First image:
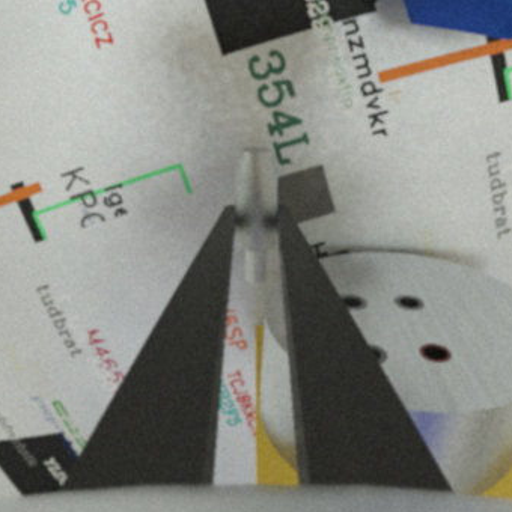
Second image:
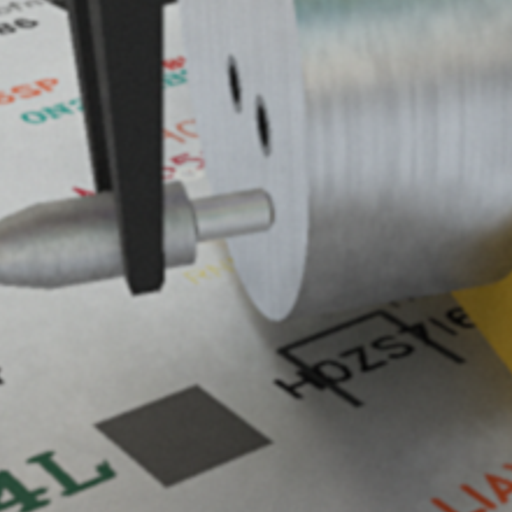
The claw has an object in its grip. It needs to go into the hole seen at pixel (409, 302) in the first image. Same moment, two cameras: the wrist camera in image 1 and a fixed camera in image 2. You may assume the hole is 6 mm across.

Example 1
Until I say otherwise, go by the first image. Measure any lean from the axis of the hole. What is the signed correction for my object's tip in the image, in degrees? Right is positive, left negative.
-2°
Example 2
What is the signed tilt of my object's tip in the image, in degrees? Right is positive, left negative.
2°
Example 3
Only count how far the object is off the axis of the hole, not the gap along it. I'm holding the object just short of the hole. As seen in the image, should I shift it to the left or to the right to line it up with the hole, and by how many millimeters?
To the right, 42.6 mm
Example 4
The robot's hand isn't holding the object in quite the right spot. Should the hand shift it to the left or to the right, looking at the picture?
It should shift it to the right.
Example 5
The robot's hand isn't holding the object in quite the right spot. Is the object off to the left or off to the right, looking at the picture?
It's off to the left.
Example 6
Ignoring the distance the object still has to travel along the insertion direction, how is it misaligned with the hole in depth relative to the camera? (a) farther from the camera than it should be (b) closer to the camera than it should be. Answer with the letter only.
b
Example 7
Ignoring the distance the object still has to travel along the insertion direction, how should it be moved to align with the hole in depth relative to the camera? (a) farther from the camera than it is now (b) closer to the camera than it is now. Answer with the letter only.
a
